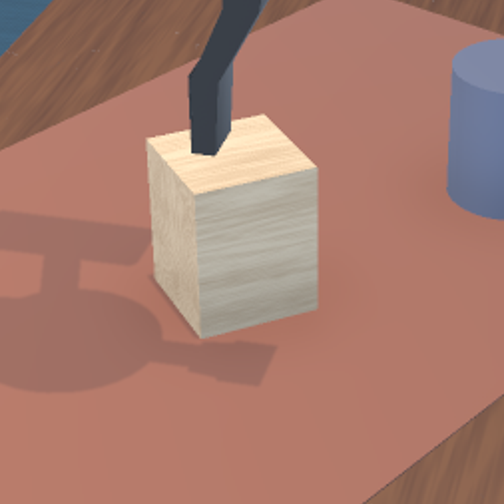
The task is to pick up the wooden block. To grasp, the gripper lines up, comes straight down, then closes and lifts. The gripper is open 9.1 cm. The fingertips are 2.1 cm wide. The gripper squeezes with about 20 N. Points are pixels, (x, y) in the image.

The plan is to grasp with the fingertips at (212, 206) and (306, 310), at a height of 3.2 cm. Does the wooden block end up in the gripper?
No.
